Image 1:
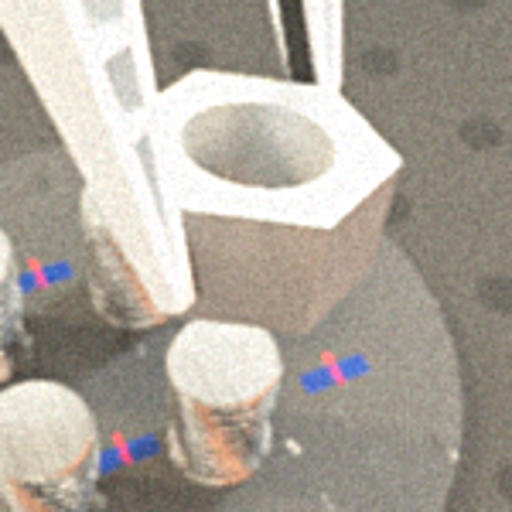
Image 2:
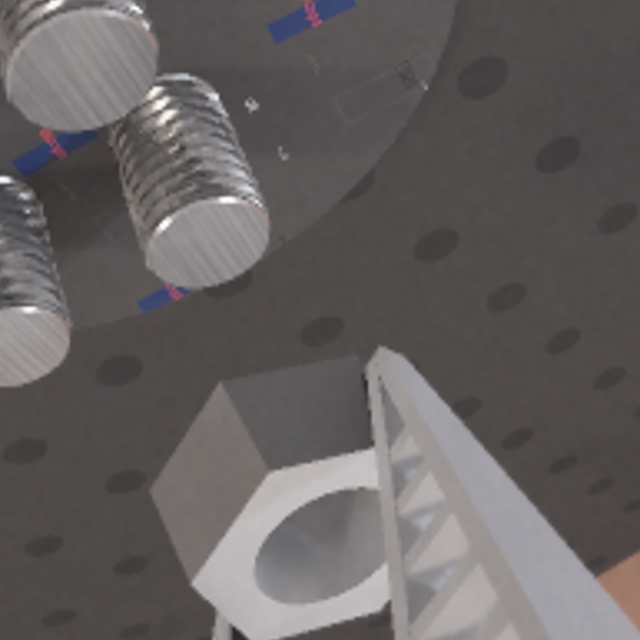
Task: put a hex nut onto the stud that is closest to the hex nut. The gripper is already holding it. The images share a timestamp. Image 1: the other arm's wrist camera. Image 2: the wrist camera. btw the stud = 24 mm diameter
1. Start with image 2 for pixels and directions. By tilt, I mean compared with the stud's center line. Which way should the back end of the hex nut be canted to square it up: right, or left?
It should be canted left.
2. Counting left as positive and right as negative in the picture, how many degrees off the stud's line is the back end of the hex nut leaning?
-7°
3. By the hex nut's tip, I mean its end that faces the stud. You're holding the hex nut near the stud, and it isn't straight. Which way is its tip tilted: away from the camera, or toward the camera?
away
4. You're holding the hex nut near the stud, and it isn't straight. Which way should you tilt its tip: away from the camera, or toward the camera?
toward
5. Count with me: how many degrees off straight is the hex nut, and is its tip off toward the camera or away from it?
12 degrees, away from the camera.
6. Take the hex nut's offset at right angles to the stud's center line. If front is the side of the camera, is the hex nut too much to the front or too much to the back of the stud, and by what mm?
Too much to the back, 6.5 mm.
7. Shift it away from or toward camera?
Toward
